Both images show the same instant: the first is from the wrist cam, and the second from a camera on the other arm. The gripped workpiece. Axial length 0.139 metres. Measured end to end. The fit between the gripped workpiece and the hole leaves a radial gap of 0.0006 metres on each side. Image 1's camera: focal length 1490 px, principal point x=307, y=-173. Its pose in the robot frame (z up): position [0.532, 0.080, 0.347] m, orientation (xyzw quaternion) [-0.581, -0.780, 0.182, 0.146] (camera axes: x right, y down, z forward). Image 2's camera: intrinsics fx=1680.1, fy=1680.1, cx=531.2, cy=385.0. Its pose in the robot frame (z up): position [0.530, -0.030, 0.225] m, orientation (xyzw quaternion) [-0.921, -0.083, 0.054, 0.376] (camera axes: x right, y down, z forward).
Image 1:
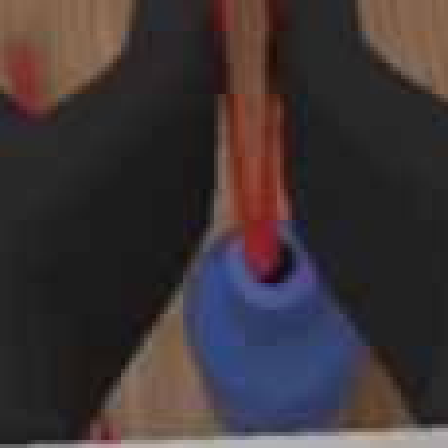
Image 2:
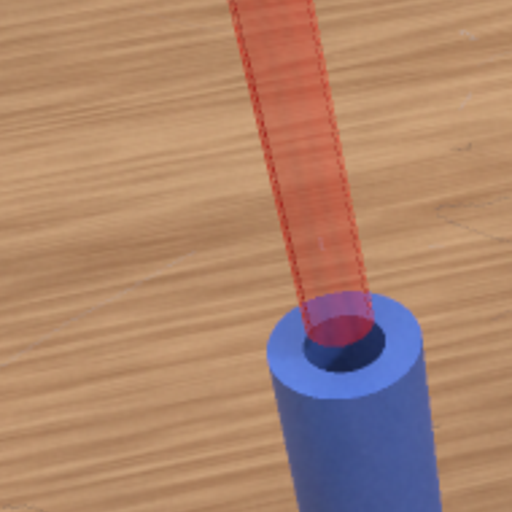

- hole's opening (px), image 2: x=344, y=343
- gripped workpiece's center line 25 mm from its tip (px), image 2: x=284, y=67

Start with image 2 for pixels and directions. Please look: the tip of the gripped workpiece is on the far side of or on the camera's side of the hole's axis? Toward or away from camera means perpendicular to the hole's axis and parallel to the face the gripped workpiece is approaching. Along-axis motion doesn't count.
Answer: camera's side
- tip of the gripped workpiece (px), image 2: x=339, y=322
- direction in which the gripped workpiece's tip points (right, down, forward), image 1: [-0.02, 0.49, 0.87]
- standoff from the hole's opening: 4.3 mm
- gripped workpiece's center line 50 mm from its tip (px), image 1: x=252, y=149
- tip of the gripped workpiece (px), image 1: x=258, y=255
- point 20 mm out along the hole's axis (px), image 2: x=313, y=153
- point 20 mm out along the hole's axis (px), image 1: x=272, y=231
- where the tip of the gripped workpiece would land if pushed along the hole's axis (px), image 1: x=258, y=261
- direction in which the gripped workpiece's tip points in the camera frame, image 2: [0.07, 0.70, 0.71]
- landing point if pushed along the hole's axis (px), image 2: x=345, y=360

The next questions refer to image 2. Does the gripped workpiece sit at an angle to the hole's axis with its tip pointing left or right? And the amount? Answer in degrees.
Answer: right, 2°
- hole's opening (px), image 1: x=272, y=261
